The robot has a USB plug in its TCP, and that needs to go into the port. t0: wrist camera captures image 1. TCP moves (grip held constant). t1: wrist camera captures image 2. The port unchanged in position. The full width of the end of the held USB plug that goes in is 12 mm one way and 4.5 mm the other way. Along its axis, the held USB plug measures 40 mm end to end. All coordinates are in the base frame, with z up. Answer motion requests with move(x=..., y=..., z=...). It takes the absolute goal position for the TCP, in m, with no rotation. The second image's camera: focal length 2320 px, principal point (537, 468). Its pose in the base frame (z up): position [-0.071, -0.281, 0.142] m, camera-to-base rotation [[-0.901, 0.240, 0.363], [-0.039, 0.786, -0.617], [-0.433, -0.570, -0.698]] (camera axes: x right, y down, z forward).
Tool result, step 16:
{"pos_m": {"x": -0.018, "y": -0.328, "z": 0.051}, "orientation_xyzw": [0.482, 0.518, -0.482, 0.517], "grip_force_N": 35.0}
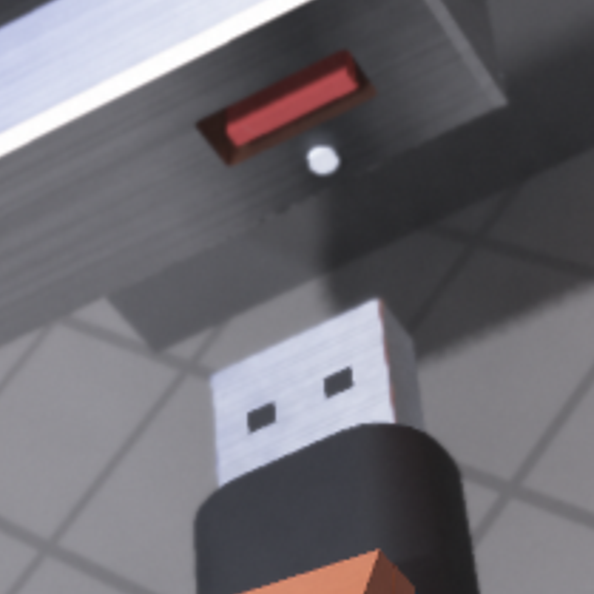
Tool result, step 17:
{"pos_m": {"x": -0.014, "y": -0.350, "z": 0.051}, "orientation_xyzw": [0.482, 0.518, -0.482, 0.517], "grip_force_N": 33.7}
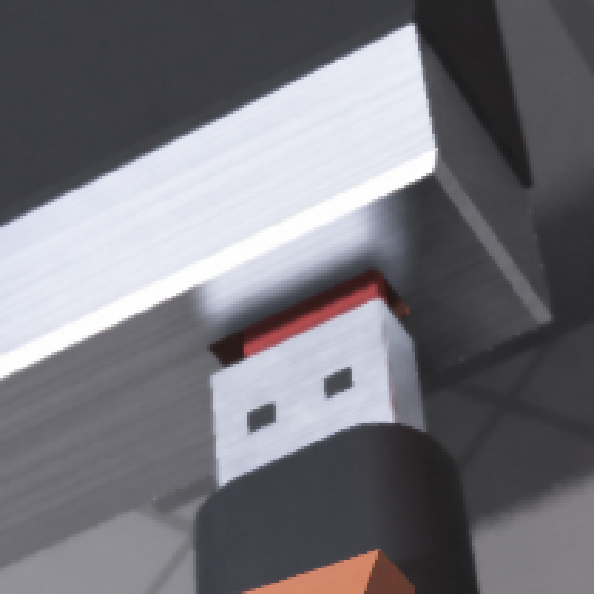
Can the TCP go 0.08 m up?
move(x=-0.014, y=-0.350, z=0.131)
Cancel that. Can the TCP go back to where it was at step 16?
move(x=-0.018, y=-0.328, z=0.051)
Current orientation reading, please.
[0.482, 0.518, -0.482, 0.517]
